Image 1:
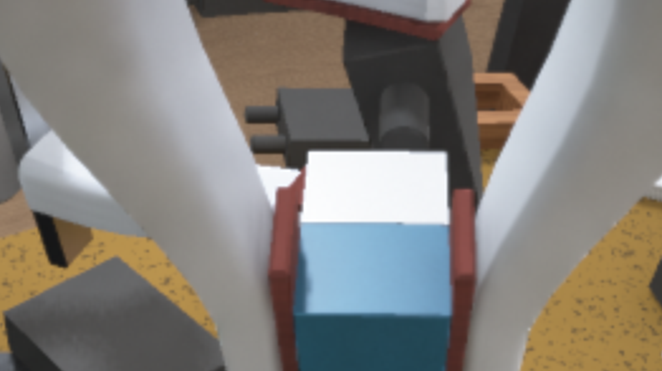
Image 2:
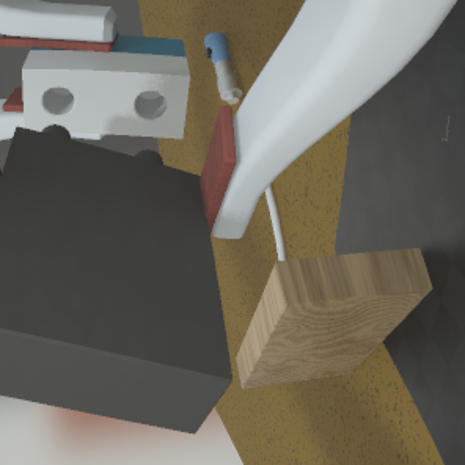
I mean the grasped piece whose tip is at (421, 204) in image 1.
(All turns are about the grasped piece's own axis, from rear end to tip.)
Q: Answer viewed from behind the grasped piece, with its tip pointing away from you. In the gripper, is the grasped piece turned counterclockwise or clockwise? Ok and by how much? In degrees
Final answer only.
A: 15 deg clockwise
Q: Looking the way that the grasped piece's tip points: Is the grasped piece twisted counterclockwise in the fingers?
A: no
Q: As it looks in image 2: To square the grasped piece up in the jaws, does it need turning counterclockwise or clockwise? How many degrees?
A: 15 deg counterclockwise
